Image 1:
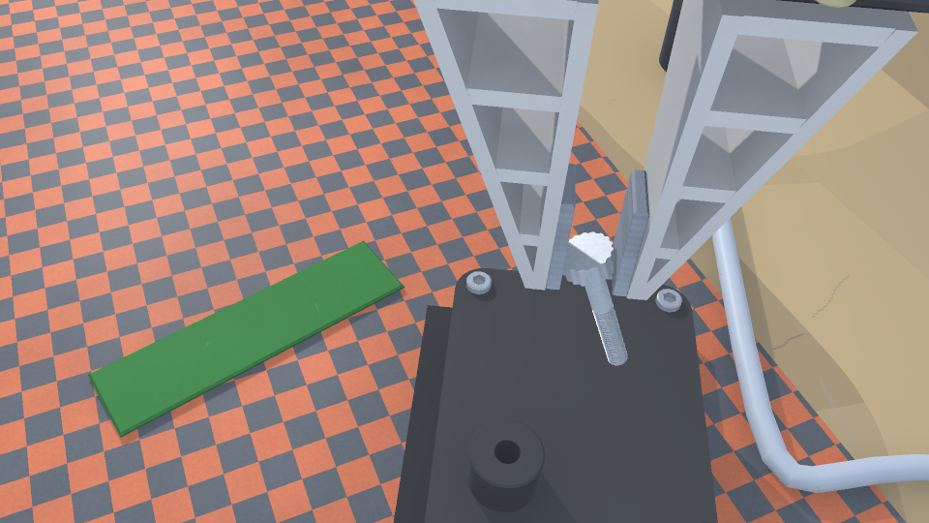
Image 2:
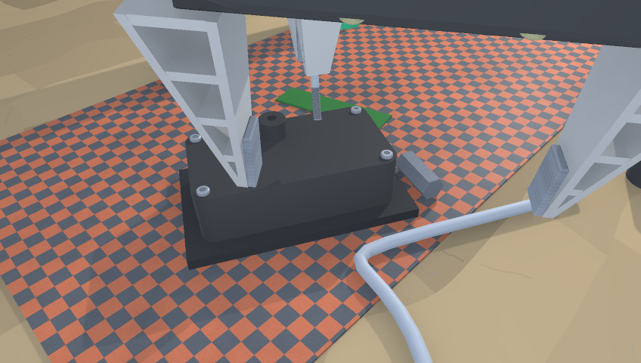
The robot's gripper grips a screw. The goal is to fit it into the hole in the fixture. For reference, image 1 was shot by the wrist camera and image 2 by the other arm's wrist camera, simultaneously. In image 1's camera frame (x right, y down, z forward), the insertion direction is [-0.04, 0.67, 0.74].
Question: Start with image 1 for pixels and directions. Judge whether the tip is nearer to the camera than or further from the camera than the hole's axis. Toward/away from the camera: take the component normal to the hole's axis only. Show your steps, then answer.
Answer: Image 1: tip at (617, 358), hole at (507, 451)
Image 2: tip at (317, 119), hole at (271, 118)
Let g be the gap along the axis, d the offset away from image 1's camera, and s the offset to the right in image 1
s ≈ 16.3 mm
In image 1 it looks 21.2 mm out along the axis: 0.49 g + 0.87 d - 0.09 s = 21.2
In image 2 it looks -2.8 mm out along the axis: 0.86 g - 0.02 d - 0.51 s = -2.8
Solving: g = 6.9 mm, d = 22.2 mm
Answer: Further
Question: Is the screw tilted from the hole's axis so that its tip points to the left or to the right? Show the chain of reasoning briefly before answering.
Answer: Tip at (617, 358)
20 mm back along its center line: (596, 288)
If it were straight, that would be at (637, 292)
The difference has a component of 40.5 px to the left
At about 5.69 px/mm, that's 40.5 / 5.69 = 7.1 mm
Its rear end leans asin(7.1 / 20) = 21° that way, so its tip points to the right
Answer: Right
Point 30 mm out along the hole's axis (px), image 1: (521, 359)
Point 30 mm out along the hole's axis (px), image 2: (265, 62)
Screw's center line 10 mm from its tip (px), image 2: (316, 98)
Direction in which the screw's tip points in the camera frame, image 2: [0.06, 0.94, 0.32]
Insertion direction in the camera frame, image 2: [0.02, 0.77, 0.64]
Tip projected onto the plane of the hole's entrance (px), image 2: (318, 132)
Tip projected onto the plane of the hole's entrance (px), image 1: (611, 378)
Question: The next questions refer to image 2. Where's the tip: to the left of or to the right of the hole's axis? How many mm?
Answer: 22.4 mm right
